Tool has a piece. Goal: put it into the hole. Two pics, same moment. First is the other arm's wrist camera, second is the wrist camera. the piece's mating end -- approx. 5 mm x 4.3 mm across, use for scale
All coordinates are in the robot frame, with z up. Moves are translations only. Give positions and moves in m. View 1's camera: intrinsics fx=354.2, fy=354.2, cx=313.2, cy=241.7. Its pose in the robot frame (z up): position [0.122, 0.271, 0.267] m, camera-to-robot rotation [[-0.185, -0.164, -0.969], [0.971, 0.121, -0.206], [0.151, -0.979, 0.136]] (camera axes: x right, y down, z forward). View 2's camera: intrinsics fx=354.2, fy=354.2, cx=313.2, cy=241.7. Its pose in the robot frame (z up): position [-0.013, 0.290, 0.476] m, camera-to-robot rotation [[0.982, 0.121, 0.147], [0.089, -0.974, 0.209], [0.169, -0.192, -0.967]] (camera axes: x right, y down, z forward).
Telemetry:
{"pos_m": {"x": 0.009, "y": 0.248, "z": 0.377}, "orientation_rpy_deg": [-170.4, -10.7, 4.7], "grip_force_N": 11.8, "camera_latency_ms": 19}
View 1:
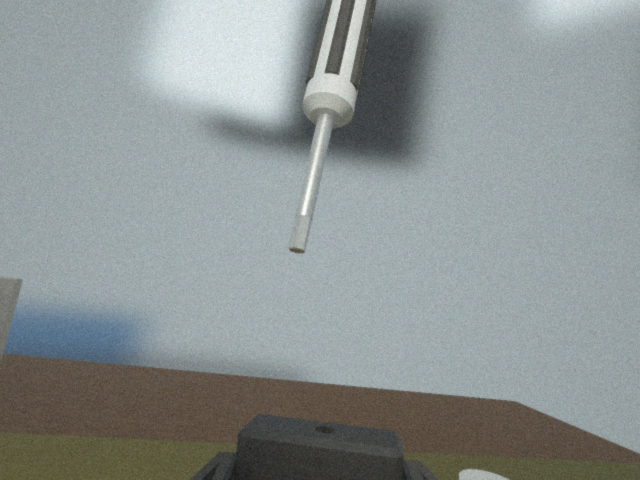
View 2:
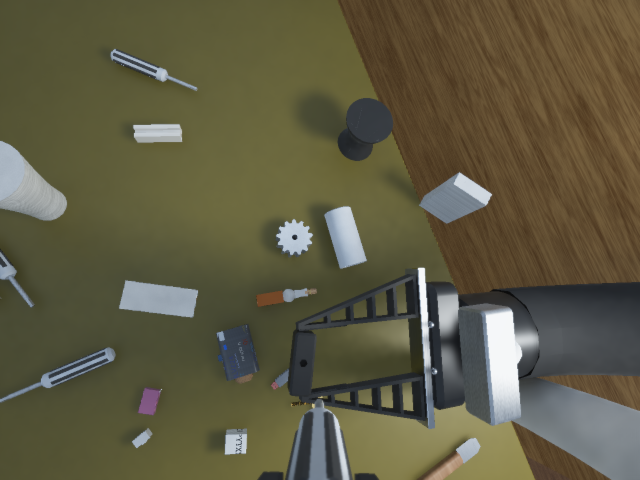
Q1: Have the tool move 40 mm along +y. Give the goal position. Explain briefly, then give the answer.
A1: Now at {"x": 0.009, "y": 0.248, "z": 0.377}
Move by {"x": 0.000, "y": 0.040, "z": 0.000}
x: 0.009 + 0.000 = 0.009
y: 0.248 + 0.040 = 0.288
z: 0.377 + 0.000 = 0.377
Answer: {"x": 0.009, "y": 0.288, "z": 0.377}
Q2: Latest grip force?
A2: 11.8 N
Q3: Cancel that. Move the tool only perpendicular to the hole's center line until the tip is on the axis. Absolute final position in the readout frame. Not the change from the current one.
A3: {"x": 0.006, "y": 0.258, "z": 0.378}
